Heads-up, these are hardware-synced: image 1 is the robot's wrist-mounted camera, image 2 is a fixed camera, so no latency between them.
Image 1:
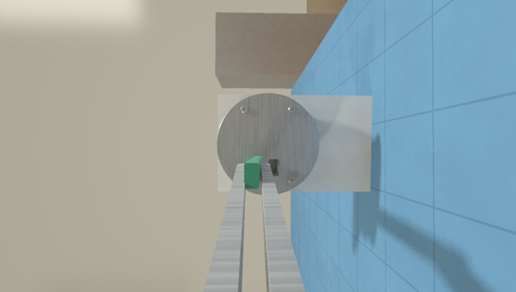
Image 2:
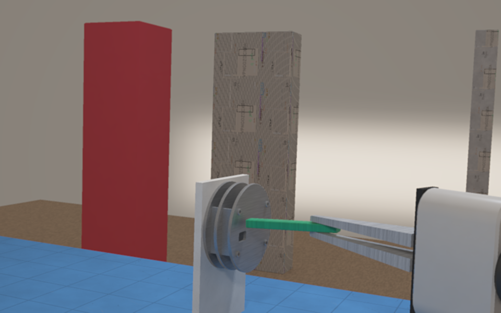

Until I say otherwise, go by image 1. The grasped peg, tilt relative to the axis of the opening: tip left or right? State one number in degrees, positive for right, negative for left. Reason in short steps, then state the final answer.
Tip at (258, 163)
50 mm back along its center line: (255, 169)
If it were straight, that would be at (260, 172)
The difference has a component of 4.8 px left
At about 1.6 px/mm, that's 4.8 / 1.6 = 3.0 mm
Its back end leans asin(3.0 / 50) = 3° that way, so its tip points right
Answer: 3

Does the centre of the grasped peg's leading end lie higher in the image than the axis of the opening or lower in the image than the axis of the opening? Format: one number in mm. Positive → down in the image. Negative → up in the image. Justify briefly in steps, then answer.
Tip at (258, 163), opening at (273, 167)
Gap along the axis ≈ 4.1 mm
Pushed straight in, it lands at (258, 163)
Its miss has a component of 4.4 px up in the image
Scale that way ≈ 1.2 px/mm
Offset = 4.4 / 1.2 = 3.7 mm
Answer: -3.7

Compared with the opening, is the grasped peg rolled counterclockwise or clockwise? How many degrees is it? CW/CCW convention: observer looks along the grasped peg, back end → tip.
counterclockwise, 1 deg

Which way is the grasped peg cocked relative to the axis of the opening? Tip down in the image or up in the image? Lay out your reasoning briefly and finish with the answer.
Tip at (258, 163)
50 mm back along its center line: (255, 169)
If it were straight, that would be at (260, 172)
The difference has a component of 3.1 px up in the image
At about 1.59 px/mm, that's 3.1 / 1.59 = 1.9 mm
Its back end leans asin(1.9 / 50) = 2° that way, so its tip points down in the image
Answer: down
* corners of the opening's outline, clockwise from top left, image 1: (268, 159), (279, 159), (279, 176), (268, 176)
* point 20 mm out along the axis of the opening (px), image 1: (275, 170)
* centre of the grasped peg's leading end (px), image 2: (248, 222)
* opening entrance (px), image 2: (242, 236)
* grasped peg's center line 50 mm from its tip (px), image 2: (299, 225)
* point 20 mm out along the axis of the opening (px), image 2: (261, 239)
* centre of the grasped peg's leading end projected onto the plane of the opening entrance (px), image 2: (244, 222)
